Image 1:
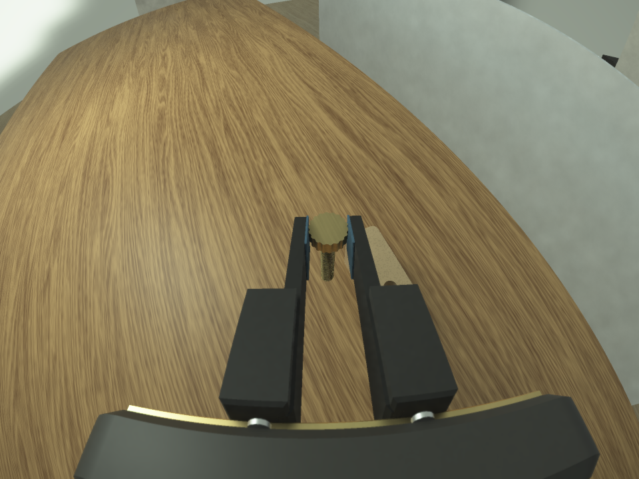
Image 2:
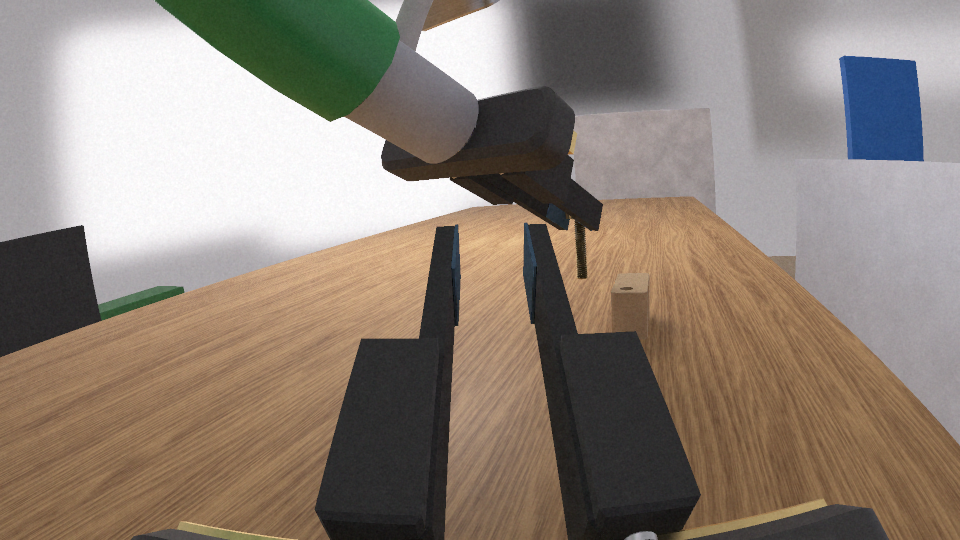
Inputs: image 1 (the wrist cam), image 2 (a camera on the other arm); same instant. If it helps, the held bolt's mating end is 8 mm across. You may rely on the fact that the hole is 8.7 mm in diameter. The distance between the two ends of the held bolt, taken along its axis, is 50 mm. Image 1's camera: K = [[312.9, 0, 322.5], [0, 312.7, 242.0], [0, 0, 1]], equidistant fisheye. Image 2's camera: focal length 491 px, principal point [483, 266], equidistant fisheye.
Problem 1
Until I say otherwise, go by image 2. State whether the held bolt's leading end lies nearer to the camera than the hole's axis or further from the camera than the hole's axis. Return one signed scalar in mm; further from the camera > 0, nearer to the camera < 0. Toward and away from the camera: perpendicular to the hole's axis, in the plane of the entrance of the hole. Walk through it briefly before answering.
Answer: Image 2: lower end at [582, 278], hole at [626, 288]
Image 1: lower end at [327, 275], hole at [390, 286]
Let g be the gap along the axis, d the offset away from image 2's camera, and s the offset to the right in image 2
s ≈ -30.1 mm
In image 2 it looks 8.3 mm out along the axis: 0.97 g + 0.25 d + 0.01 s = 8.3
In image 1 it looks -37.9 mm across the axis (right is positive): -0.83 d + 0.55 s = -37.9
Solving: g = 2.2 mm, d = 25.7 mm
=> 25.7
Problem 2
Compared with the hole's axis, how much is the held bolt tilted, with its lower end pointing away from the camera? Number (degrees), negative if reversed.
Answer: 1
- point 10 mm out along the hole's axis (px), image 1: [393, 279]
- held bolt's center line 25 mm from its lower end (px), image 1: [327, 255]
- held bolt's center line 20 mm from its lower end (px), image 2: [580, 250]
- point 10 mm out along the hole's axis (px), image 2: [626, 273]
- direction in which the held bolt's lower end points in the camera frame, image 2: [0.09, 0.98, 0.20]
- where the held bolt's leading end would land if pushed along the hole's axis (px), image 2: [582, 281]
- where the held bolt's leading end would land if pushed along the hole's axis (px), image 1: [327, 277]
